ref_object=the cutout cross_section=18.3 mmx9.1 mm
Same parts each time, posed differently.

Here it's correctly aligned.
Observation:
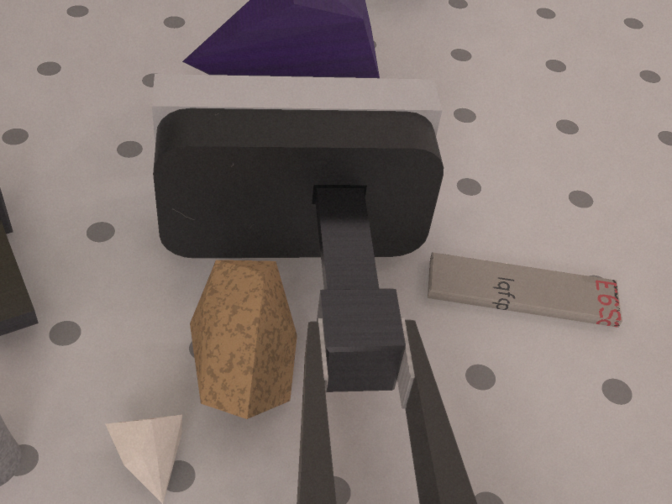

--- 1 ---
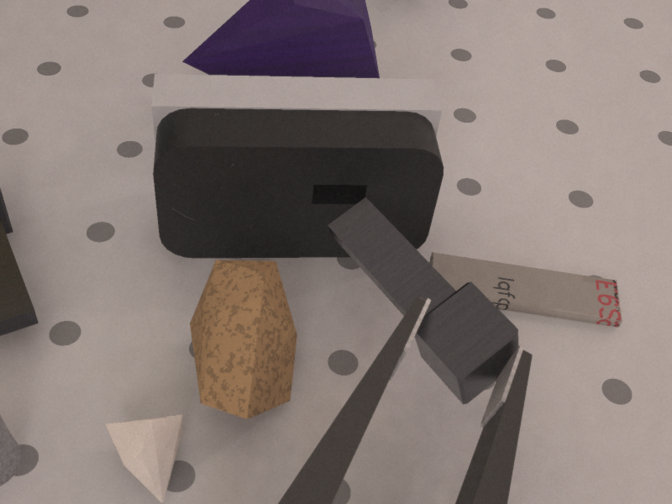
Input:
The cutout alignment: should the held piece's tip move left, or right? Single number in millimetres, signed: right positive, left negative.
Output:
-2.2
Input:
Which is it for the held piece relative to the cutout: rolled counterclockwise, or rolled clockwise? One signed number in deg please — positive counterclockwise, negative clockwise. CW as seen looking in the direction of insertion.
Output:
21
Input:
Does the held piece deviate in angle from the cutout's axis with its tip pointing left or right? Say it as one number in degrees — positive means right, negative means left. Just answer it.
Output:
-29
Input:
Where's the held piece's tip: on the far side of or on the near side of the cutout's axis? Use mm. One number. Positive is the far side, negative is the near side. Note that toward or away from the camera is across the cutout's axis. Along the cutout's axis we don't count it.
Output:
0.5

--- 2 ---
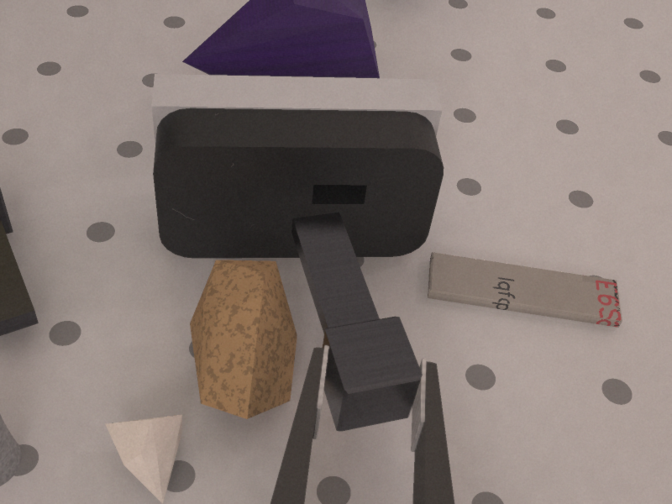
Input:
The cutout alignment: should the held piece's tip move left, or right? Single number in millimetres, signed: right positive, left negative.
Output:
9.1
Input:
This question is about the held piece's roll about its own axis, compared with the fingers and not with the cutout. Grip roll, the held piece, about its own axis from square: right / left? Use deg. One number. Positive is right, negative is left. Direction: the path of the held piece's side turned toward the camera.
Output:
1
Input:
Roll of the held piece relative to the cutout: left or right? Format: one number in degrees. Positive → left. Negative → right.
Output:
0
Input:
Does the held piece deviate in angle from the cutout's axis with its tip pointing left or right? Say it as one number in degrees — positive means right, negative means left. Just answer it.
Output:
-10
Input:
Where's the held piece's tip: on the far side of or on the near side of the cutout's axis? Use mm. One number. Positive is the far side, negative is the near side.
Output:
0.3

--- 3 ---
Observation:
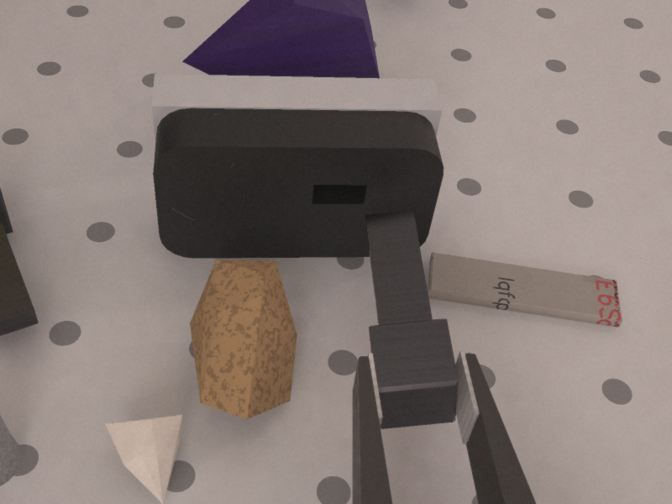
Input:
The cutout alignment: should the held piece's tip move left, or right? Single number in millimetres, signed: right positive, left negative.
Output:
-15.6
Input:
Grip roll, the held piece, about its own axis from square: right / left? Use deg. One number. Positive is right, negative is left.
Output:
-10
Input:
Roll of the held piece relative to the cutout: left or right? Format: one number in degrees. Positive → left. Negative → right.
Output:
10
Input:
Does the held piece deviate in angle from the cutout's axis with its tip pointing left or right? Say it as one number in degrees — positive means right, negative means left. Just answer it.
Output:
1
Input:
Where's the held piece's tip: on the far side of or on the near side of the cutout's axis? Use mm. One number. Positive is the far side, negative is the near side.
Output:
3.1

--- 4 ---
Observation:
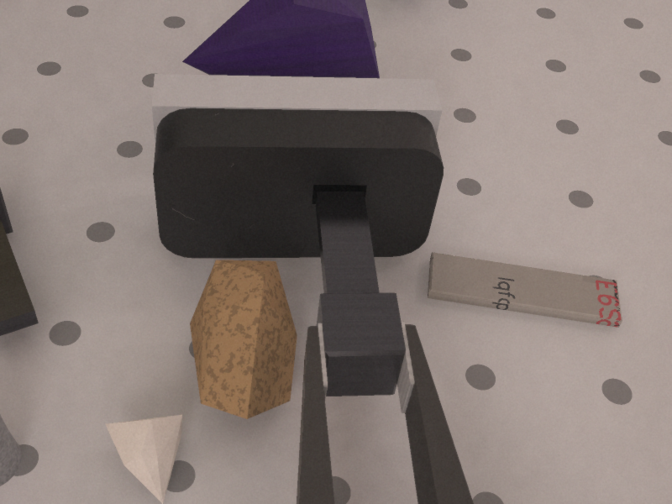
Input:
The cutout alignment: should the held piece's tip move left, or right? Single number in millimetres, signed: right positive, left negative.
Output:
0.1
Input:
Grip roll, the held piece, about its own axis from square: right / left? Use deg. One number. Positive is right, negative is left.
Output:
0
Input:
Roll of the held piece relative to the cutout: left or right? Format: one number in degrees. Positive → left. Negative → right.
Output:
0
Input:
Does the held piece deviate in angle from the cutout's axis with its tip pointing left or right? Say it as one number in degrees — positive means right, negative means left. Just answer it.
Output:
0
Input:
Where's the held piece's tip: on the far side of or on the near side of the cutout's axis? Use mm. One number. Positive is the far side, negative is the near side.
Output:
0.2

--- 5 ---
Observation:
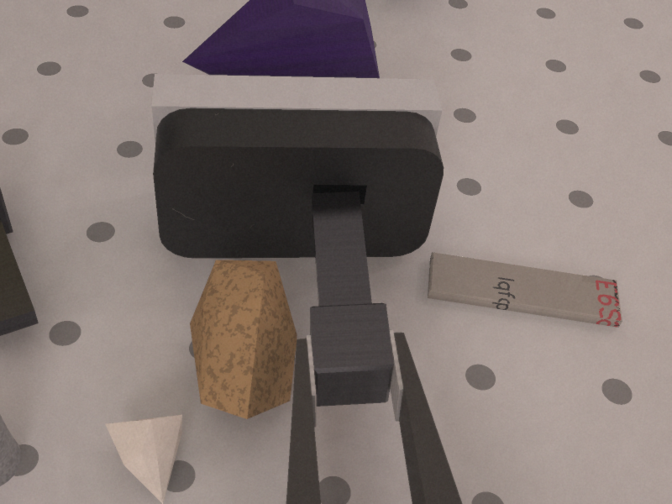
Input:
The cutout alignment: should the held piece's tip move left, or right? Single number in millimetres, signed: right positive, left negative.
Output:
1.6
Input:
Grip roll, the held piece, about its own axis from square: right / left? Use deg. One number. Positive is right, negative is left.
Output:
0
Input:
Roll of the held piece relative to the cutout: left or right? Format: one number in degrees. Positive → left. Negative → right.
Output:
4
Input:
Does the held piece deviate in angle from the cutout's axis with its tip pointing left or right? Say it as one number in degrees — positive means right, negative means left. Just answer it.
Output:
1
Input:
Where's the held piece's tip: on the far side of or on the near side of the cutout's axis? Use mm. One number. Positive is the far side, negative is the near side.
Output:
-0.7

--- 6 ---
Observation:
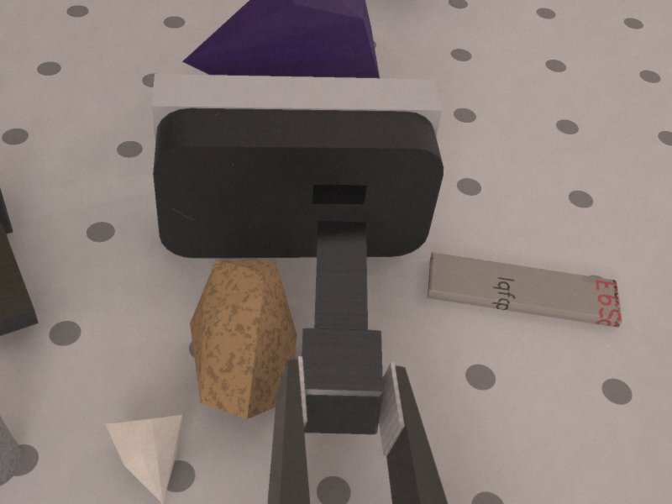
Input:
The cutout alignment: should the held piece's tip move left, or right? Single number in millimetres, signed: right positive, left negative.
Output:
0.7
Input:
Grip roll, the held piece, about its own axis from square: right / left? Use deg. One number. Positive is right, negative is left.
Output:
-12
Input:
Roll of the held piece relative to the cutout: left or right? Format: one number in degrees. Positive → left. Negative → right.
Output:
3
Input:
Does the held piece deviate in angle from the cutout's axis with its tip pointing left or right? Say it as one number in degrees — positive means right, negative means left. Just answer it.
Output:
6
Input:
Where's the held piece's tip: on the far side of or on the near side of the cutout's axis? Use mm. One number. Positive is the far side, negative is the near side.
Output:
3.9
